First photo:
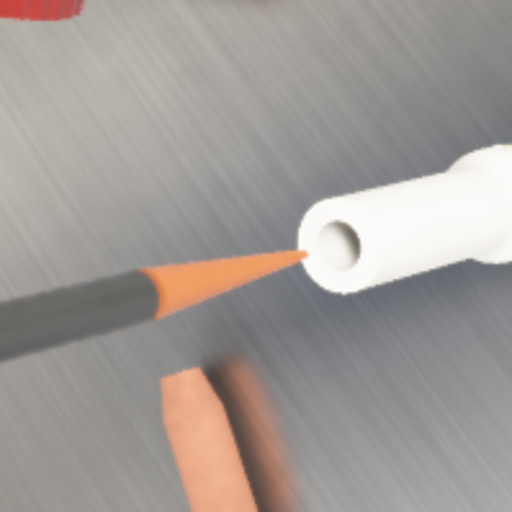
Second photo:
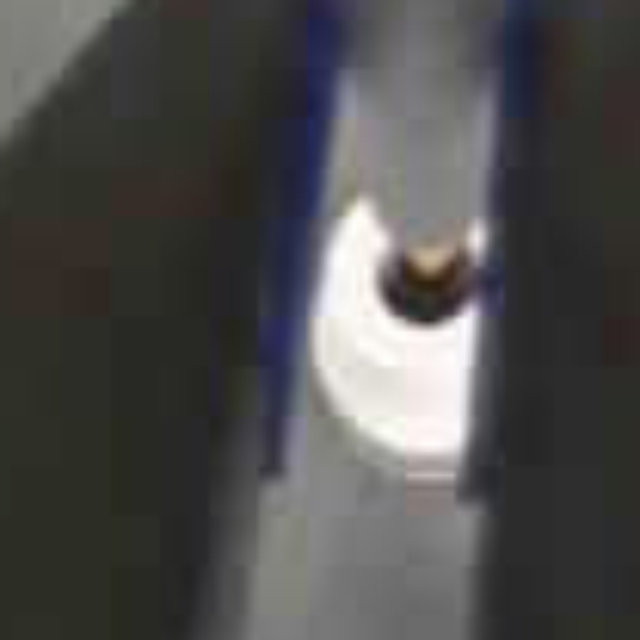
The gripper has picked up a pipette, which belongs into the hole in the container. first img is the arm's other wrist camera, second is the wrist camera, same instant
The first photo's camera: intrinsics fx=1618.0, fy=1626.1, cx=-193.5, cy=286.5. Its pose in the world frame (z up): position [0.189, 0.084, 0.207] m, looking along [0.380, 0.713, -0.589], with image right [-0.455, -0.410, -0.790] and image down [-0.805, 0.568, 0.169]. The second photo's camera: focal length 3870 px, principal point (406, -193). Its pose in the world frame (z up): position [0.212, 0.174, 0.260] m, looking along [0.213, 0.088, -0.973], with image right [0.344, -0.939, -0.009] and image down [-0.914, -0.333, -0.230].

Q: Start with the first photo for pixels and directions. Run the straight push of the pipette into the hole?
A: Yes. It's lined up and straight, so guide it straight in.
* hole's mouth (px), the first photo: (338, 245)
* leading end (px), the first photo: (304, 254)
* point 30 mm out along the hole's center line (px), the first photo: (154, 293)
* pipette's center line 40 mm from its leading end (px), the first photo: (36, 323)
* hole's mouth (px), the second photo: (426, 274)
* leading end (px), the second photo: (429, 261)
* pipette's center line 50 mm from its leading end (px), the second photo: (424, 105)
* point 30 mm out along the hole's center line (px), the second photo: (423, 197)
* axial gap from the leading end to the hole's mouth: 6.3 mm
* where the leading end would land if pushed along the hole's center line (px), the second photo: (429, 275)
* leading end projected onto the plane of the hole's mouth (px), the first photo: (339, 244)
